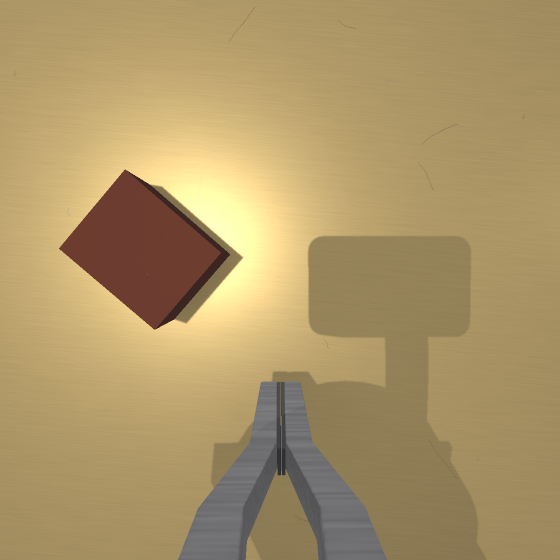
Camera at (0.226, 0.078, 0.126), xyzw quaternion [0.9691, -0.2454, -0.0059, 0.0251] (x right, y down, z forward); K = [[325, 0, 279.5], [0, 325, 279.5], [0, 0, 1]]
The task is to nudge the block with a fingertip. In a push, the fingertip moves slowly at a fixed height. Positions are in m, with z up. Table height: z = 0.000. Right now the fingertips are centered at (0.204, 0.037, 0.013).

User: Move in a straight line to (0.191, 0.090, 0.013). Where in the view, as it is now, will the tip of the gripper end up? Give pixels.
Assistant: (178, 281)

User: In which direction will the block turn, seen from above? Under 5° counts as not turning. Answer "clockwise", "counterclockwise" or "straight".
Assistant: straight

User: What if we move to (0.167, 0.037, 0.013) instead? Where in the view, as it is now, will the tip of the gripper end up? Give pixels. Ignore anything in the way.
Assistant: (190, 442)

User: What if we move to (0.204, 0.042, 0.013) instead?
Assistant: (274, 383)
